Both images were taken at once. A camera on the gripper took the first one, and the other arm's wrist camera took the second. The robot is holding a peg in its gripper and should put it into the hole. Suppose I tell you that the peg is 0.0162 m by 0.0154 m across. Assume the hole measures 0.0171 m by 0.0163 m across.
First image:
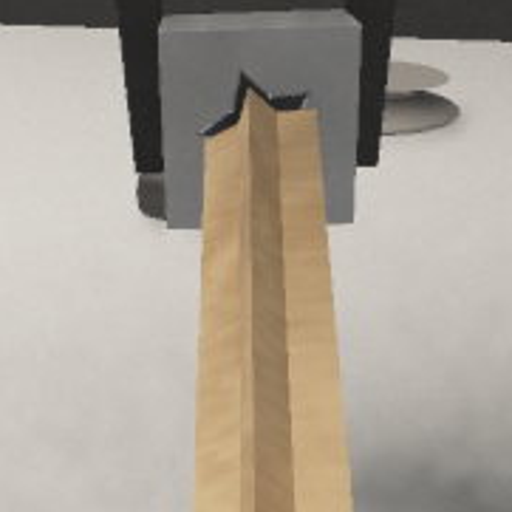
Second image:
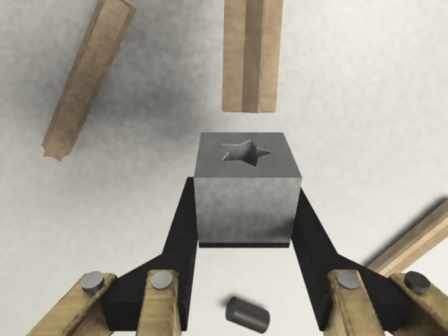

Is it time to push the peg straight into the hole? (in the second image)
No. Swing the peg's back end 19° nearer to the camera, pivoting on its tip. Turn it 2° anticlockwise, as seen from its back end. Shift the peg 1.4 mm further from the camera. Then push it straight in.

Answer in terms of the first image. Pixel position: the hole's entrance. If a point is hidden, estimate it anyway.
(259, 131)

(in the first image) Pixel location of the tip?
(265, 140)

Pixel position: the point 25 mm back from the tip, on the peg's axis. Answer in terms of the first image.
(268, 243)

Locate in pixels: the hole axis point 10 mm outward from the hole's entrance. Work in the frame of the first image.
(262, 144)

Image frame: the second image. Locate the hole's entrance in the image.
(244, 151)

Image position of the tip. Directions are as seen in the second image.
(246, 112)

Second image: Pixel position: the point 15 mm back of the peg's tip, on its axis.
(248, 56)

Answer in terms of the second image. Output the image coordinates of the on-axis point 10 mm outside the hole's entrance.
(246, 122)

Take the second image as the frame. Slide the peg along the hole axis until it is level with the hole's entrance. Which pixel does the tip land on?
(244, 153)

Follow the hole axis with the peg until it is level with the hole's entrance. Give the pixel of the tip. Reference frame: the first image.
(261, 122)
